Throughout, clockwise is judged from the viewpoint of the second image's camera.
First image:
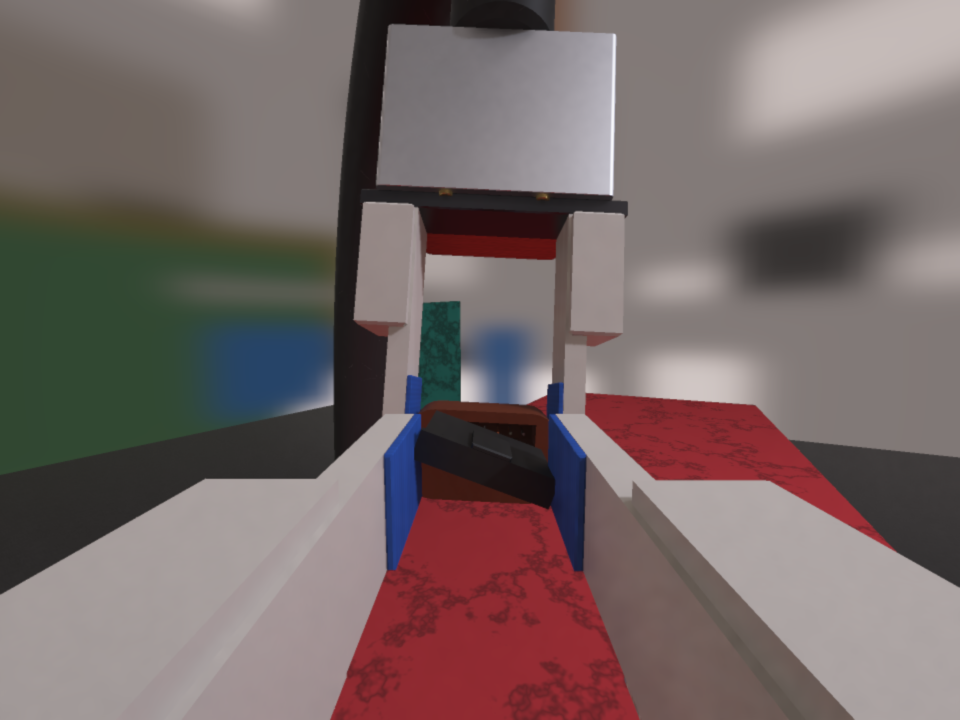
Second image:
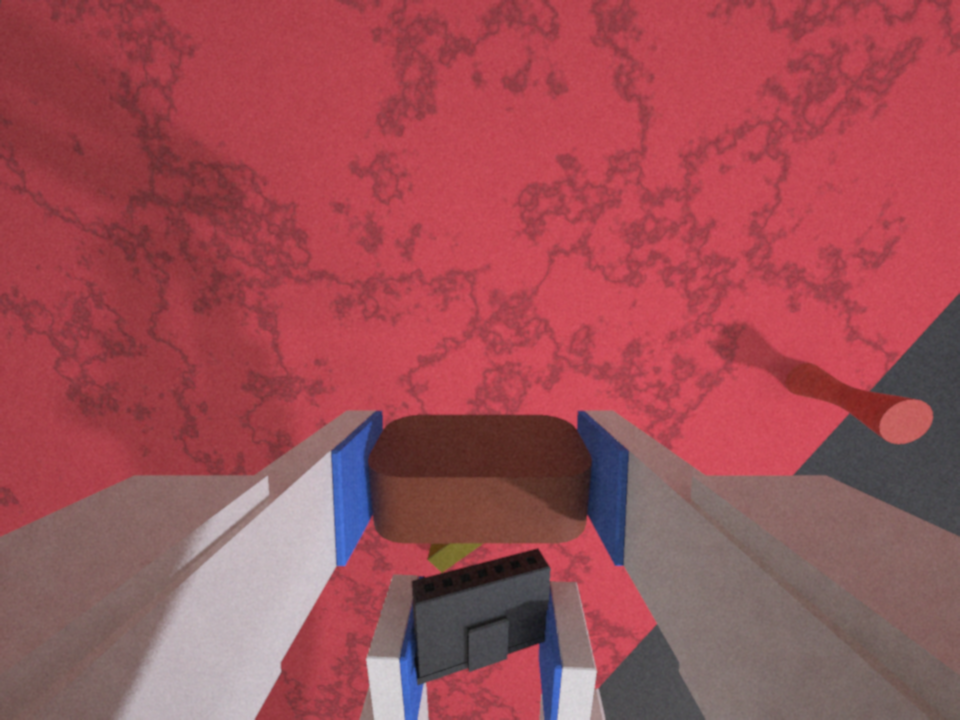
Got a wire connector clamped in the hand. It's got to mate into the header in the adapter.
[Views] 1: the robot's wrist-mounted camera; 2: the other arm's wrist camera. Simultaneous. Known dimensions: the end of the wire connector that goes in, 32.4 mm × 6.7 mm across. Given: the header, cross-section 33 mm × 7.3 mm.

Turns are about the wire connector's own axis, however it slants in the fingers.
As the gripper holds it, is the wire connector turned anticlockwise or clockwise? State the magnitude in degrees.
20.7 deg anticlockwise
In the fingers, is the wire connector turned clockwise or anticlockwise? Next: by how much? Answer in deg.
20.7 deg anticlockwise
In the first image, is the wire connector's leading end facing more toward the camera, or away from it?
away
